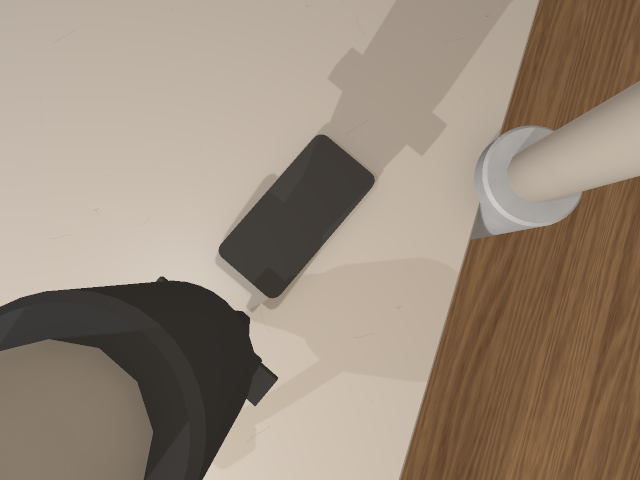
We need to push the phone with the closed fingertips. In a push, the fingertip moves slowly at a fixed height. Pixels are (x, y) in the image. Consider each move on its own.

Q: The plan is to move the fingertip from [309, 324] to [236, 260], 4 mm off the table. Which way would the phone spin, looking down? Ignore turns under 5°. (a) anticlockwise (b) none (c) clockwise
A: c

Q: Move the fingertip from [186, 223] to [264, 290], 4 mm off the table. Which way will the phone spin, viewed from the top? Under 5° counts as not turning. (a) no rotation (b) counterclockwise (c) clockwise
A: b

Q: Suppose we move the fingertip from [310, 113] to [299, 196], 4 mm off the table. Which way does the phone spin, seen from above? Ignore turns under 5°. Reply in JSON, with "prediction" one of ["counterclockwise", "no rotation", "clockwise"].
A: {"prediction": "clockwise"}

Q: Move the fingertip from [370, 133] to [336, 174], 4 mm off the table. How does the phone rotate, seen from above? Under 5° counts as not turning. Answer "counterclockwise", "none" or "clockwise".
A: none

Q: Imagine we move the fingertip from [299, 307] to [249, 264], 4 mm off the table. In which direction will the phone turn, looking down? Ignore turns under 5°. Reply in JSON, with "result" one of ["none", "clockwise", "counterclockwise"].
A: {"result": "clockwise"}

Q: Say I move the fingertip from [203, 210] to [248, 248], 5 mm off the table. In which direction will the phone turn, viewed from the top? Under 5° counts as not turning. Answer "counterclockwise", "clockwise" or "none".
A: counterclockwise

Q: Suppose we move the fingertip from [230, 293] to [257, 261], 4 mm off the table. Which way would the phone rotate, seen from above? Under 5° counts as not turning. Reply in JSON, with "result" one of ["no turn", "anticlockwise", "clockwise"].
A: {"result": "no turn"}

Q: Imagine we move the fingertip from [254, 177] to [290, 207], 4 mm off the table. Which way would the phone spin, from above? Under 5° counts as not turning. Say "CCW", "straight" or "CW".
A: straight

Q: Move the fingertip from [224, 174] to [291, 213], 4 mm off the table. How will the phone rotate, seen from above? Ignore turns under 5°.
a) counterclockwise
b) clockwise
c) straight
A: c

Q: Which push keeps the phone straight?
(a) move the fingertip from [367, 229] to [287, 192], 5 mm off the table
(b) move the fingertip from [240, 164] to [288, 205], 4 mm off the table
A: (b)

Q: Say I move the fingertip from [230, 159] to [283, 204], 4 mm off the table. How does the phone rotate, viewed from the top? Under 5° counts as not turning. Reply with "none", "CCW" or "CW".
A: none

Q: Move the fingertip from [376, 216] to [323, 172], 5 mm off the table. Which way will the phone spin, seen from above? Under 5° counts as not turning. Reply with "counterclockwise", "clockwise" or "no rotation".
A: counterclockwise

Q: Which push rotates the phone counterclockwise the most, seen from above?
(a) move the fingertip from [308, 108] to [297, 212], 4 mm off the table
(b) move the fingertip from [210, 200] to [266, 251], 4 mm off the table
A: (b)
